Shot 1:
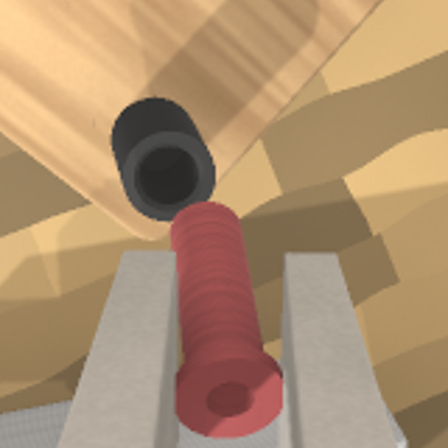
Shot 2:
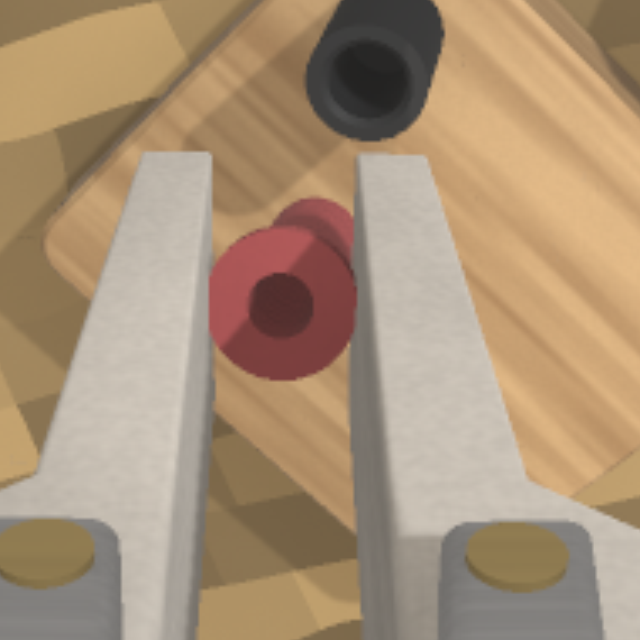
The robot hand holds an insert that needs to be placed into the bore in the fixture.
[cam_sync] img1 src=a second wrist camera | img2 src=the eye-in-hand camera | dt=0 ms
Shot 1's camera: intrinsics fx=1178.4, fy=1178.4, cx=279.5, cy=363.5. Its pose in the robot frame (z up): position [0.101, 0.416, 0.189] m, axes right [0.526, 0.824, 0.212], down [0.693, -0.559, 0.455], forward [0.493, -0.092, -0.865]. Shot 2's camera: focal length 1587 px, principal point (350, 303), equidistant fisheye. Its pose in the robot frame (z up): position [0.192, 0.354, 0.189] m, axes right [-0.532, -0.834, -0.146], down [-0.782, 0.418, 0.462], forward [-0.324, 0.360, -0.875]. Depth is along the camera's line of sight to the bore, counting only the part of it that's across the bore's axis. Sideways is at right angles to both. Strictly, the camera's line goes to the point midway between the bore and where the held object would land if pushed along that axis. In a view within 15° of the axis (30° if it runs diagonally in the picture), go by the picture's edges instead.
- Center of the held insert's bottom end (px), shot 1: (205, 231)
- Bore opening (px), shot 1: (169, 177)
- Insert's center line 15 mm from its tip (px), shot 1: (218, 317)
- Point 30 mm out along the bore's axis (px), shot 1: (203, 258)
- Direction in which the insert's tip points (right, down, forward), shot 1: [-0.13, -0.69, 0.71]
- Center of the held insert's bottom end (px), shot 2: (315, 243)
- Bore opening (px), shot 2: (366, 84)
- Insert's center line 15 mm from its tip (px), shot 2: (298, 274)
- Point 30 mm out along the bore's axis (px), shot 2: (319, 198)
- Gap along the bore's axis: 31.2 mm
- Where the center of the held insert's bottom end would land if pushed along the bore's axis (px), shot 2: (363, 118)
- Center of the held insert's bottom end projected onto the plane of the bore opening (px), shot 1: (170, 150)

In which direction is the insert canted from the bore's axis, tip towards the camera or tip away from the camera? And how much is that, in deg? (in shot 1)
14 degrees towards

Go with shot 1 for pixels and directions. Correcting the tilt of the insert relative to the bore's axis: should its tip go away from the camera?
Yes

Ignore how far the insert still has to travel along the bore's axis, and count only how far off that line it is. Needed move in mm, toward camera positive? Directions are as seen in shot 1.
-3.6 mm

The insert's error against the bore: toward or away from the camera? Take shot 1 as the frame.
Toward

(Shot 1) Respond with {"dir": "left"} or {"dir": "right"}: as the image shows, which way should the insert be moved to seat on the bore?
{"dir": "left"}

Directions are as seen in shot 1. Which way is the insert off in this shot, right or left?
It's off to the right.

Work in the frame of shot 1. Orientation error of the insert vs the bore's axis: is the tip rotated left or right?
Right

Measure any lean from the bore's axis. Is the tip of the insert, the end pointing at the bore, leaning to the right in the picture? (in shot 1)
Yes

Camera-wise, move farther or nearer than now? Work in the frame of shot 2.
Nearer

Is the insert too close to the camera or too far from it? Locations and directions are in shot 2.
Too far
